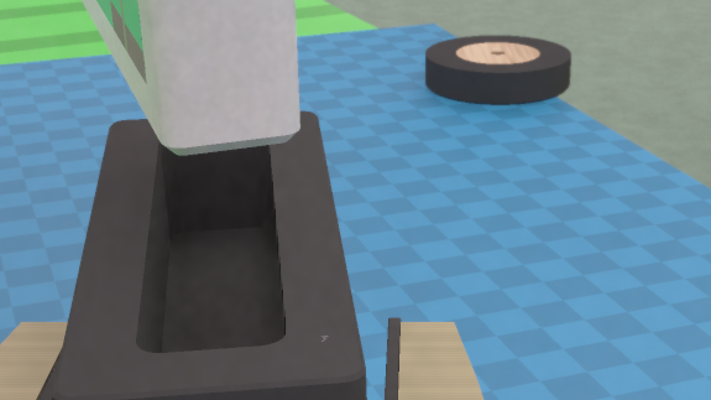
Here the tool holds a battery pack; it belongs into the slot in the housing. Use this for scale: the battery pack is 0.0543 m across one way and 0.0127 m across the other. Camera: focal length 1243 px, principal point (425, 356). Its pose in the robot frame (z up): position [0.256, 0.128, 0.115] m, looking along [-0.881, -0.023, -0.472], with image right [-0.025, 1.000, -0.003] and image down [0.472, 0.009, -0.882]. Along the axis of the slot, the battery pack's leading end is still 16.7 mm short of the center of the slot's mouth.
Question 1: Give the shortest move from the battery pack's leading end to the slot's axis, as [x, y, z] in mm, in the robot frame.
[3.9, 3.2, -0.2]

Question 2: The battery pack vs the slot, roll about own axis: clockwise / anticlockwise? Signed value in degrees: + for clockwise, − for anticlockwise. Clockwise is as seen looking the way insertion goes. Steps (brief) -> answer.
Across its leading end, its midline runs from (126, 68) to (223, 58)
Matched to the slot, that would run from (125, 64) to (224, 61)
So it's rolled about 13° anticlockwise
Answer: -13

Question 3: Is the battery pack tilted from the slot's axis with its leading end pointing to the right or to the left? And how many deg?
1 degree left

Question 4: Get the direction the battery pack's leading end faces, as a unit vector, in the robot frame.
[-0.05, -0.02, -1.00]

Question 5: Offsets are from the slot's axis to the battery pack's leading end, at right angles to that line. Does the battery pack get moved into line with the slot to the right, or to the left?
right

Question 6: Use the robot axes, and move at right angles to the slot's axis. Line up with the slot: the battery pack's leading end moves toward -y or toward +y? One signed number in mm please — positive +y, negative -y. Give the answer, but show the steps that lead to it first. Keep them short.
Move to the right ≈ 2.3 mm, along [-0.22, 0.98, 0.01]
Move away from the viewer ≈ -4.5 mm, along [-0.97, -0.22, 0.05]
y: 2.3 × 0.98 + -4.5 × -0.22 = 3.2 mm
Answer: 3.2

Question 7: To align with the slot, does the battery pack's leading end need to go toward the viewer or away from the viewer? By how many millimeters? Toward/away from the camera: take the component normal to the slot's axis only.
4.5 mm toward

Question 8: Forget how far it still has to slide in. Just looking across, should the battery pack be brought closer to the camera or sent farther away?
closer
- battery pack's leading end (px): (175, 63)
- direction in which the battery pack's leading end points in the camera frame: [-0.01, 0.86, 0.52]
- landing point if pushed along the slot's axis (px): (191, 207)
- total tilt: 1 degree
